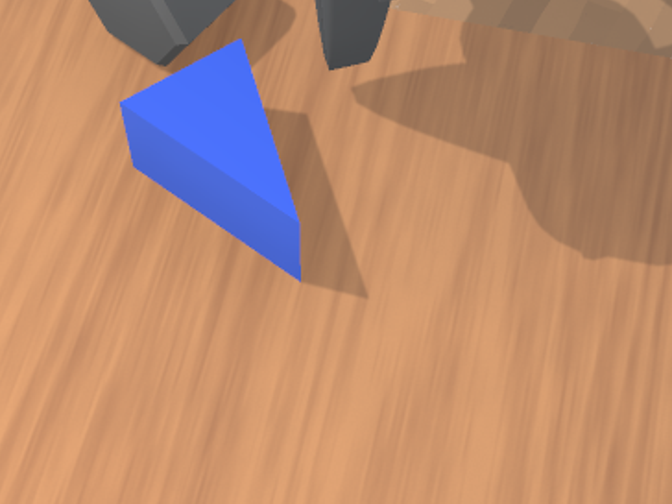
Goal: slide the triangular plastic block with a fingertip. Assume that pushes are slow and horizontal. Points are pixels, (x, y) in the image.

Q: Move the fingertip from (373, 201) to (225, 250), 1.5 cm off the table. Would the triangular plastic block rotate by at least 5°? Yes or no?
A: Yes
